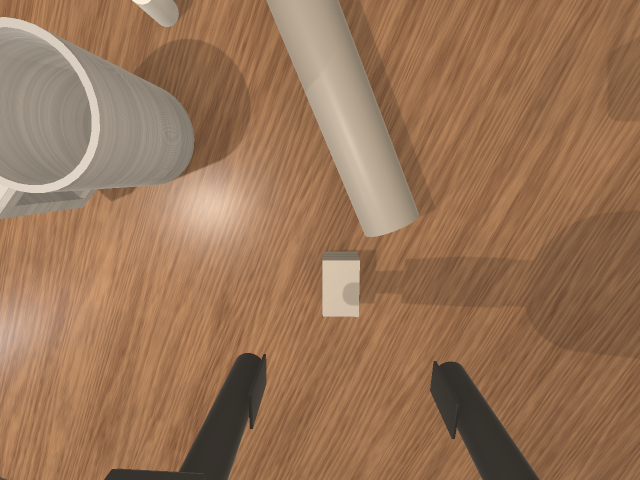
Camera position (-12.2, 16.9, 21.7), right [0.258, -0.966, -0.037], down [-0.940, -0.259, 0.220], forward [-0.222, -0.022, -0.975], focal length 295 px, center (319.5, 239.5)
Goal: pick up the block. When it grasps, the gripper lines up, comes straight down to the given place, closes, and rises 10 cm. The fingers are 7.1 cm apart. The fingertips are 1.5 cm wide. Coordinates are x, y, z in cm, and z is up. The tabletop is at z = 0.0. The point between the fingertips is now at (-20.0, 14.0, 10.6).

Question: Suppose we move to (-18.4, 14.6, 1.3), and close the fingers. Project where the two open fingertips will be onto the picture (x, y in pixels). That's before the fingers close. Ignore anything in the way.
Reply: (290, 266) and (388, 269)

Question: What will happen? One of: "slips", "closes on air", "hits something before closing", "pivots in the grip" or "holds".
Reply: holds

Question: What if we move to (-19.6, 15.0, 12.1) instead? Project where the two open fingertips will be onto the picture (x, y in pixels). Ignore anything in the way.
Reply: (232, 378) and (420, 386)

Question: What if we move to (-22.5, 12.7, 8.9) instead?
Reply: (287, 395) and (428, 401)

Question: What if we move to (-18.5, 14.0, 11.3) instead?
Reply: (270, 348) and (450, 356)

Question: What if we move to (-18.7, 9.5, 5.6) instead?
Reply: (361, 314) and (483, 318)

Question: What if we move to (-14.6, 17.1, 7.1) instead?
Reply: (245, 218) and (386, 221)

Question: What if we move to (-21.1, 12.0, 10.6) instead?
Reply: (304, 399) and (466, 407)
